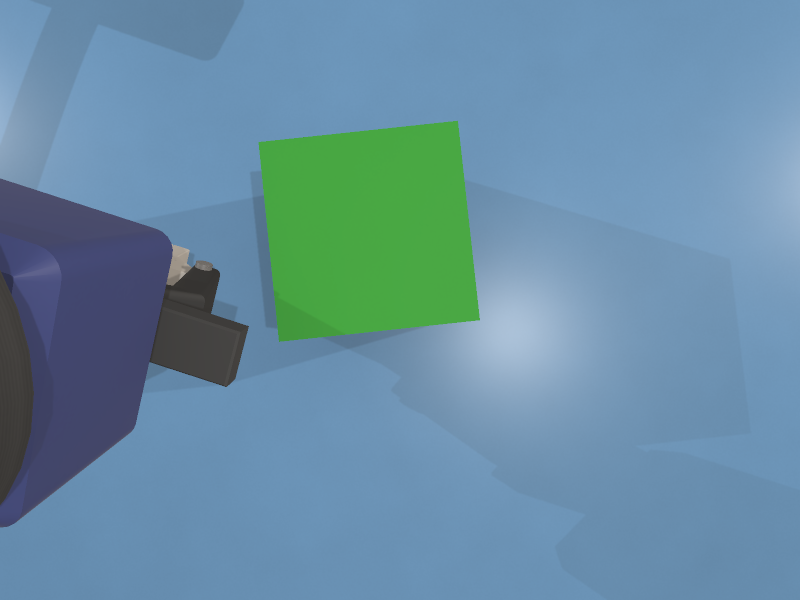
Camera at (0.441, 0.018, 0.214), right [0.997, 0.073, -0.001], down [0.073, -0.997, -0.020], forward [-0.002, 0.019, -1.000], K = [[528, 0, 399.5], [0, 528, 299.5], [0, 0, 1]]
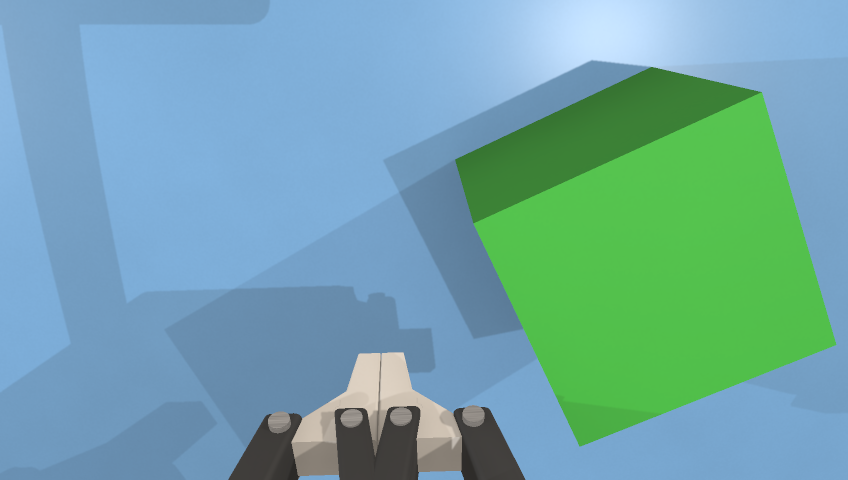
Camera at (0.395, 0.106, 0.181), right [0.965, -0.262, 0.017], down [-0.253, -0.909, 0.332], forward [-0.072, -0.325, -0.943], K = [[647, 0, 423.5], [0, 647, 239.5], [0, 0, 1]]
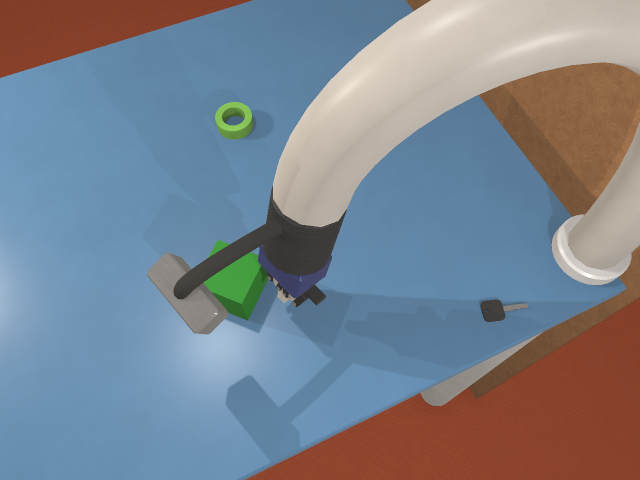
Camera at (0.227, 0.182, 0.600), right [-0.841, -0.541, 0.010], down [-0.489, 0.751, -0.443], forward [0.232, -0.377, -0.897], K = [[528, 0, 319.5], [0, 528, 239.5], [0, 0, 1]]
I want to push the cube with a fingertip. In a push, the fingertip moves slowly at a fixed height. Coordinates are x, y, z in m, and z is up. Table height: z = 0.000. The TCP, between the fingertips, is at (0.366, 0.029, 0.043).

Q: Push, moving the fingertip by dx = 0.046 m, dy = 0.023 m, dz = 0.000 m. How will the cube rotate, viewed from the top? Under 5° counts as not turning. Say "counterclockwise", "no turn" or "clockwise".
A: clockwise
